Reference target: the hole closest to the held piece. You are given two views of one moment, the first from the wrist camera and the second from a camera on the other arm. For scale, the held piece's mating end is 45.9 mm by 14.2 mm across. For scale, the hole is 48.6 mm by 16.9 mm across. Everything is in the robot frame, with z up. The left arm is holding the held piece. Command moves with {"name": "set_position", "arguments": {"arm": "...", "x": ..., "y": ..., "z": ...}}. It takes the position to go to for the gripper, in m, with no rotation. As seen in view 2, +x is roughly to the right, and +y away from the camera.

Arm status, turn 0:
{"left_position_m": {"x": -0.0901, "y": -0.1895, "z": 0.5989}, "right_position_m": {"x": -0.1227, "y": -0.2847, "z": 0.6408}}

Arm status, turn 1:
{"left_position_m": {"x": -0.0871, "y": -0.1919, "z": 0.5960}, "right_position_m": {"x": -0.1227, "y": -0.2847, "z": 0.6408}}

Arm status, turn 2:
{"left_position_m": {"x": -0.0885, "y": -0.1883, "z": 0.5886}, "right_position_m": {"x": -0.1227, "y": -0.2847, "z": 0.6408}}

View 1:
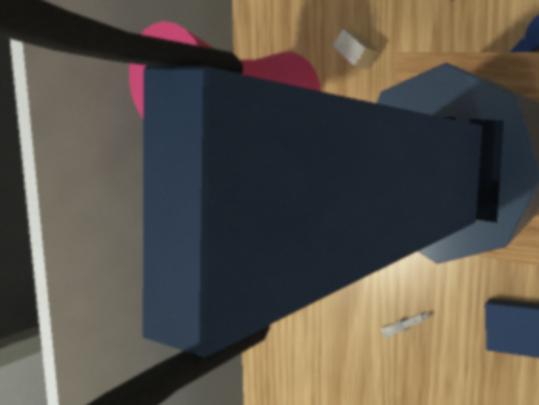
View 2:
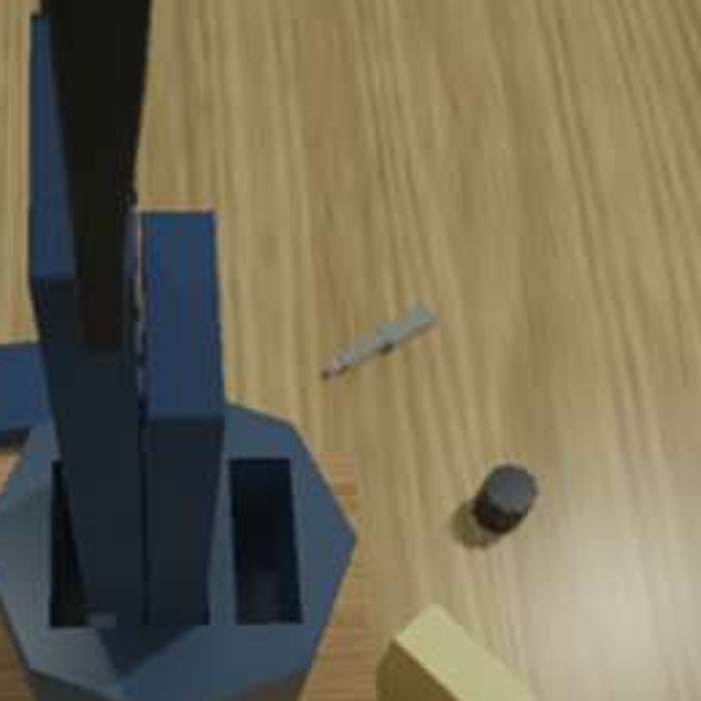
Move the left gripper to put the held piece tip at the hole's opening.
{"name": "set_position", "arguments": {"arm": "left", "x": -0.0971, "y": -0.1902, "z": 0.5871}}
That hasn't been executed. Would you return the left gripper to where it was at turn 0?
{"name": "set_position", "arguments": {"arm": "left", "x": -0.0901, "y": -0.1895, "z": 0.5989}}
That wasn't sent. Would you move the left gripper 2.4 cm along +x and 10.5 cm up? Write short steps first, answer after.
Now at {"x": -0.0885, "y": -0.1883, "z": 0.5886}
Move by {"x": 0.0240, "y": 0.0000, "z": 0.1050}
x: -0.0885 + 0.0240 = -0.0645
y: -0.1883 + 0.0000 = -0.1883
z: 0.5886 + 0.1050 = 0.6936
So: {"name": "set_position", "arguments": {"arm": "left", "x": -0.0645, "y": -0.1883, "z": 0.6936}}
